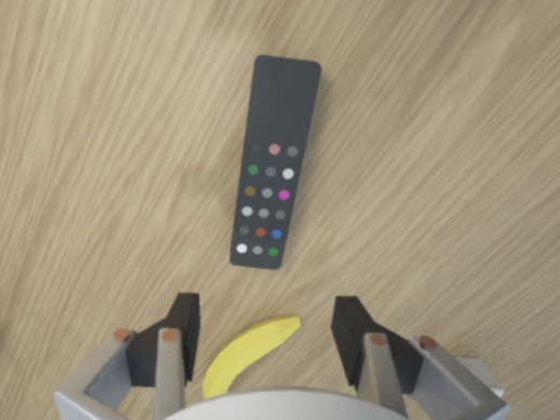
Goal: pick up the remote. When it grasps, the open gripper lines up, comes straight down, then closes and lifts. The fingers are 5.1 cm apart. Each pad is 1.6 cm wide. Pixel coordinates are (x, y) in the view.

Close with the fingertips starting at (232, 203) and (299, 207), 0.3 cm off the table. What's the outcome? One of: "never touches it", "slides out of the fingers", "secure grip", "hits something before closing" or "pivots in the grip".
secure grip
